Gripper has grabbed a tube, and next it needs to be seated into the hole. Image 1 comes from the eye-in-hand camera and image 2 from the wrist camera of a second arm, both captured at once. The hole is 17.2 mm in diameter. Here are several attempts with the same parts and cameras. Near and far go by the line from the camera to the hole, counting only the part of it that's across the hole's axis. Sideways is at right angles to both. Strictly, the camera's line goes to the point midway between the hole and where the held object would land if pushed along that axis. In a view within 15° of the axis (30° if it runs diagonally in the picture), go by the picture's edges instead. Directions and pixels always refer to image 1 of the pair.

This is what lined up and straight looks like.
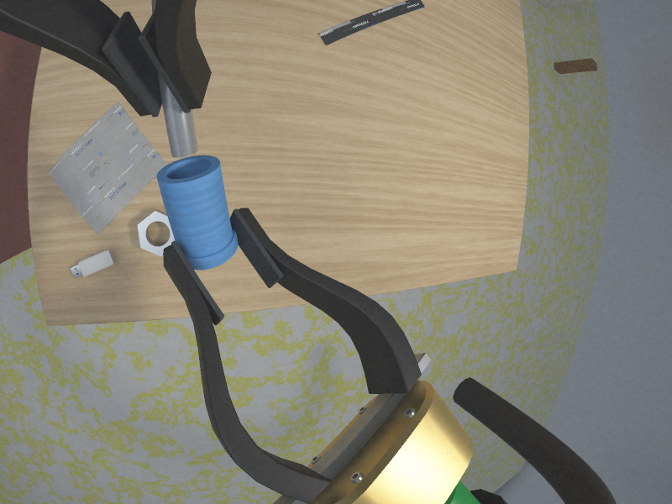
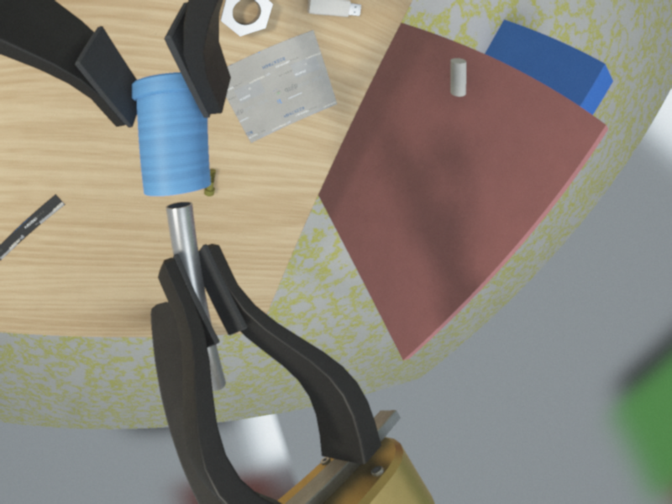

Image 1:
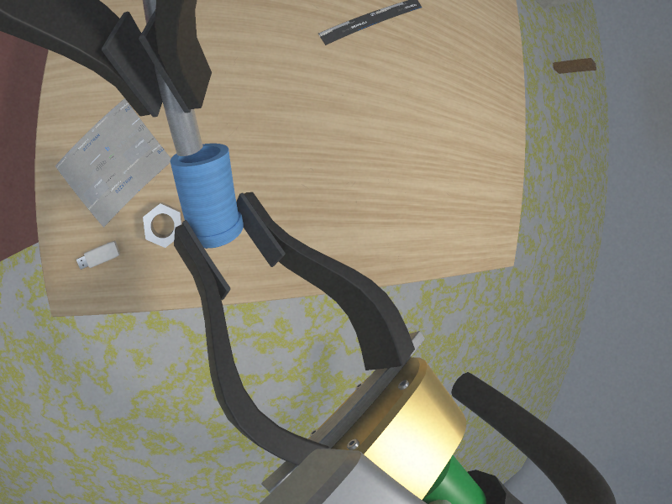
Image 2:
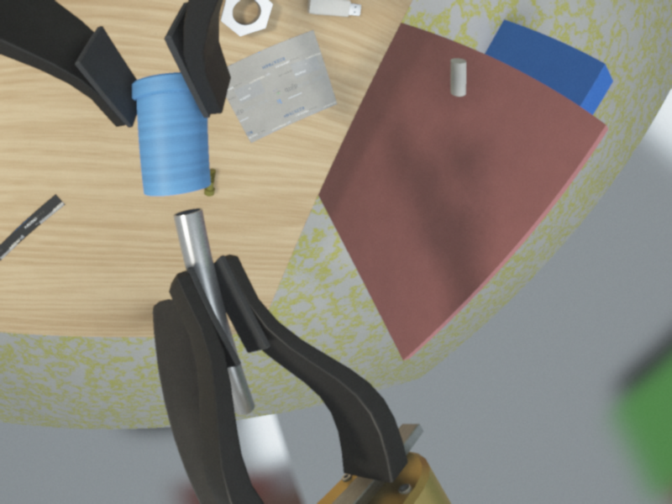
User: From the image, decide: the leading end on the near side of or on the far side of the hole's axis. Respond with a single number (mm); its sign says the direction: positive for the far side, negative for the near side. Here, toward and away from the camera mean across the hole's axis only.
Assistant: -11
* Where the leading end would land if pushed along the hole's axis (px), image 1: (192, 165)
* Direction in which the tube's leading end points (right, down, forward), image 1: [0.00, 0.70, 0.72]

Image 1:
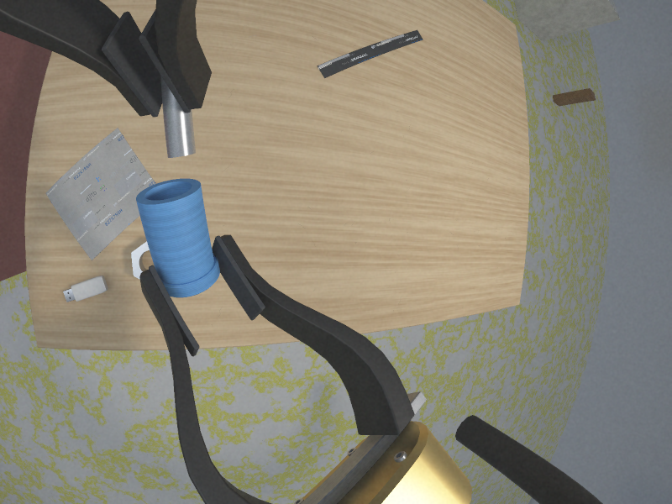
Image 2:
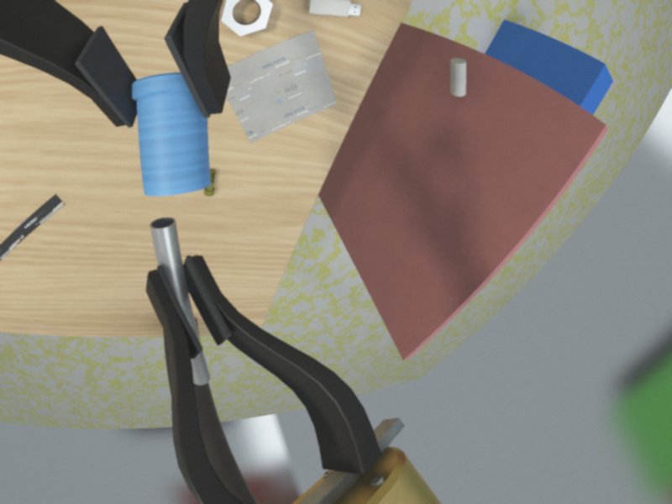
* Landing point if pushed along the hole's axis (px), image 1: (186, 187)
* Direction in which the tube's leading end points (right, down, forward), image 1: [0.02, 0.90, 0.43]

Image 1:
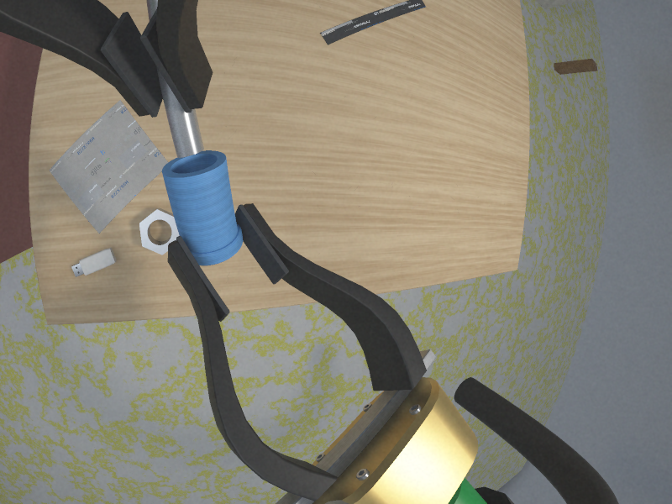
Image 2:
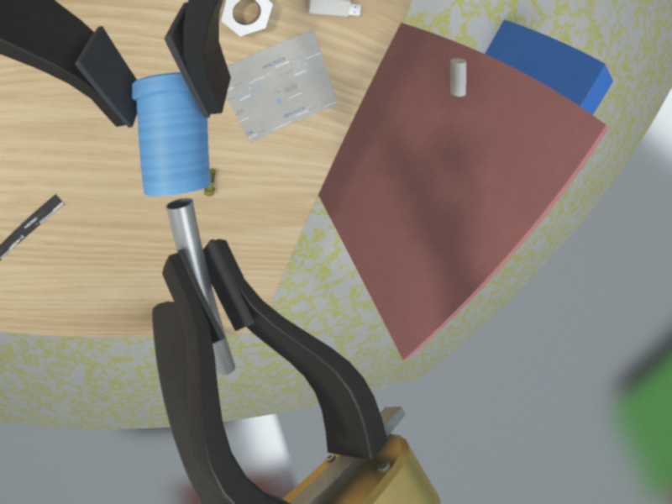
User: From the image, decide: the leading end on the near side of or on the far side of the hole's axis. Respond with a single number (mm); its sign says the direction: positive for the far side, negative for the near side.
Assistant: -3
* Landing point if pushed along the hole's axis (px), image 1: (193, 165)
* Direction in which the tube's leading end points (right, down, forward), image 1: [0.09, 0.82, 0.57]
